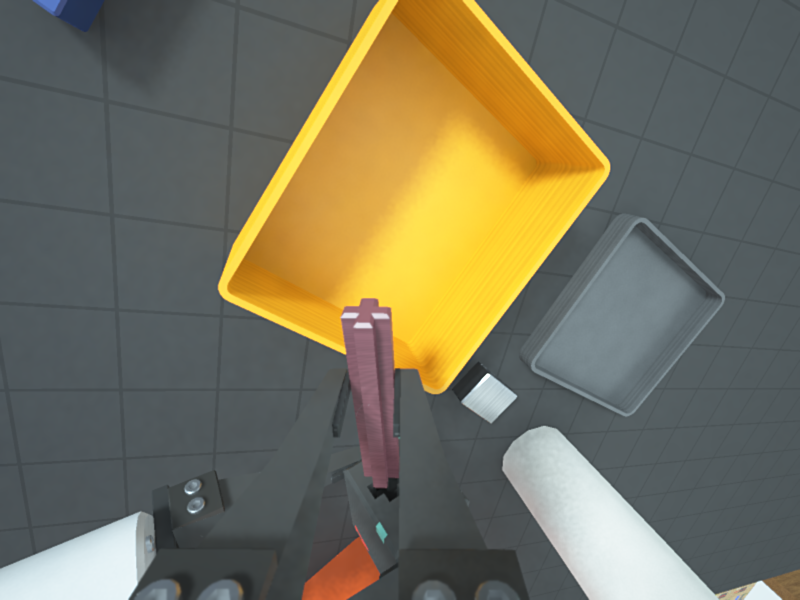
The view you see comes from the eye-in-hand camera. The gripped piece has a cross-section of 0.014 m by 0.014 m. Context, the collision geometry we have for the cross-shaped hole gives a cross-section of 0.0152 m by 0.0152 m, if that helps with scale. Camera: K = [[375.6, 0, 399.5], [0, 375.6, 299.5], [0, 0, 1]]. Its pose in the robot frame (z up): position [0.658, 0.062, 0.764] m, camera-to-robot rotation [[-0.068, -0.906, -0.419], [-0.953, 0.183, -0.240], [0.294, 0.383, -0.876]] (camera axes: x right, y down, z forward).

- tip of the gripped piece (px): [382, 472]
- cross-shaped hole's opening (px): [386, 482]
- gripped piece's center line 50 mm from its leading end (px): [374, 388]
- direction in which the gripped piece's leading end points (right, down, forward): [0.03, 0.82, 0.57]
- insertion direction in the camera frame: [0.00, 0.80, 0.60]
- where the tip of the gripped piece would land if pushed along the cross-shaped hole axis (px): [382, 481]
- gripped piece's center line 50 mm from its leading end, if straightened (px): [377, 392]

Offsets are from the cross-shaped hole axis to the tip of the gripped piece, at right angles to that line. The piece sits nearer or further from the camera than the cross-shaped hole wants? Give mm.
Further, 0.8 mm.

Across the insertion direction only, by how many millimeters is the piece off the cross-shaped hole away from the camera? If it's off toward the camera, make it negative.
+0.8 mm

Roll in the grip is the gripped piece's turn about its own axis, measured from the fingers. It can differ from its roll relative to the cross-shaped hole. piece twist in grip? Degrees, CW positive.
+4°

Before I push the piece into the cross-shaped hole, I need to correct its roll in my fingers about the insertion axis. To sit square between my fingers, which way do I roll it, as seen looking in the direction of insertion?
Counterclockwise

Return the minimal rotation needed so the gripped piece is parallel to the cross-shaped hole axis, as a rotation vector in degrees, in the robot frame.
[0, -2, -1]

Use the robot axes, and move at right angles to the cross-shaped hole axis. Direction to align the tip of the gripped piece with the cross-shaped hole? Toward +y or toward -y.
-y

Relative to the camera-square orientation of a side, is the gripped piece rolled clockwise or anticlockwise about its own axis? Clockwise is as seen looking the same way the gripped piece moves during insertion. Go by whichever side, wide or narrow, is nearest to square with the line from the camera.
clockwise

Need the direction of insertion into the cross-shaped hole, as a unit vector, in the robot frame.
[-0.98, 0.00, -0.22]

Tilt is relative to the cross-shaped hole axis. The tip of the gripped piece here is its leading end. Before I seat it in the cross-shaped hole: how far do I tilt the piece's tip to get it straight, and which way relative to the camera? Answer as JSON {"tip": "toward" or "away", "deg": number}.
{"tip": "away", "deg": 2}

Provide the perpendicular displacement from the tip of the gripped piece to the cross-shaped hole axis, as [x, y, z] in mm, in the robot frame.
[-0.2, -1.2, 1.0]
